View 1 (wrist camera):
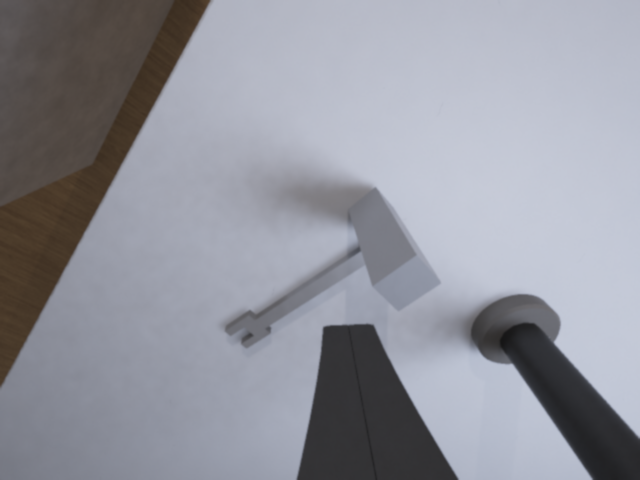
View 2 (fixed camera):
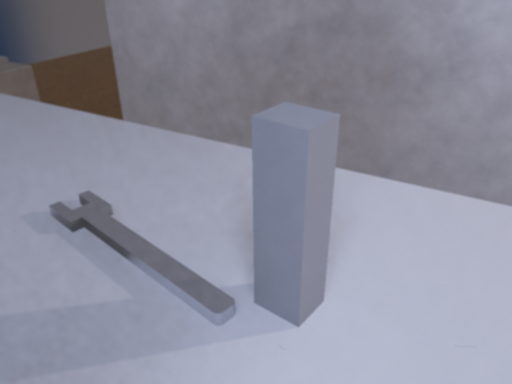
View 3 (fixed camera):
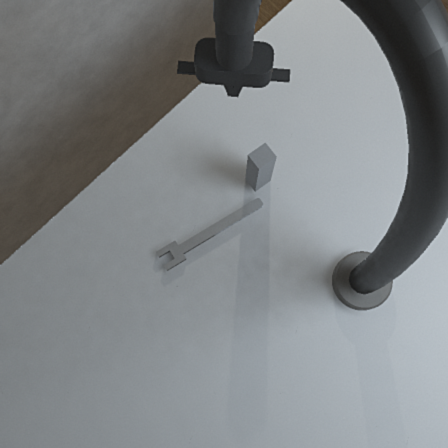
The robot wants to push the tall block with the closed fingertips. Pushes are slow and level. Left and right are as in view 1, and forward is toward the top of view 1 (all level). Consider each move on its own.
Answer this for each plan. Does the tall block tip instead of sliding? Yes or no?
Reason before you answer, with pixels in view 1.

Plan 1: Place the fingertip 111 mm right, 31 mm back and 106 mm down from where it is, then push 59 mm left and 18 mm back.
Center of mass: (385, 238)
Path: (499, 238) to (403, 265)
The push is 92 mm up, and the edge of the base is 18 mm past the center of mass.
Tipping takes table friction over about 0.2, and most tables have more.
Answer: Yes

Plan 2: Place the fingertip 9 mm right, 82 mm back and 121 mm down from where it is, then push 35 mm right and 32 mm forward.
Center of mass: (385, 238)
Path: (335, 292) to (387, 254)
The push is 78 mm up, and the edge of the base is 16 mm past the center of mass.
Tipping takes table friction over about 0.2, and most tables have more.
Answer: Yes
